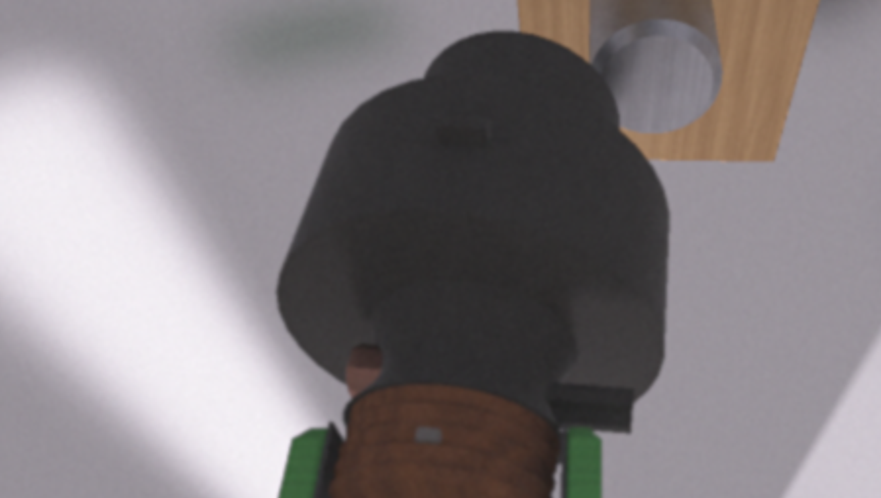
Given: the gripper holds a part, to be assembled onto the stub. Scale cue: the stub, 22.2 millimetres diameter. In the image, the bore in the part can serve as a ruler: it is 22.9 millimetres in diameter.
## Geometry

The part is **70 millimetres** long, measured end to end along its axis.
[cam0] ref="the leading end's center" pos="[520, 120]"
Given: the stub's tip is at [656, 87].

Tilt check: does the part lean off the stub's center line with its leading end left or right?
Right

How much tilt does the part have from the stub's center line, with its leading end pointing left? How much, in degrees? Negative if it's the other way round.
-5

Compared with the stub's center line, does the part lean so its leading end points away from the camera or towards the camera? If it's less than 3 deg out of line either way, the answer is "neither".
neither

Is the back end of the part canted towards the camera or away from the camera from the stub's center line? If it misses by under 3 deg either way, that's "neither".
neither

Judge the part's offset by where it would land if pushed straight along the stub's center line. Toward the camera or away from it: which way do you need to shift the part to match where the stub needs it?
Toward

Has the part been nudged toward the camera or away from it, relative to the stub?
Away from it
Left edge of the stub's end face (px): [599, 86]
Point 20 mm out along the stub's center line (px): [662, 173]
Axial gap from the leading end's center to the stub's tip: 3.2 mm
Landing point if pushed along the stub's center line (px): [521, 107]
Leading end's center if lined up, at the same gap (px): [656, 100]
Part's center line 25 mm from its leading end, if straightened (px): [512, 232]
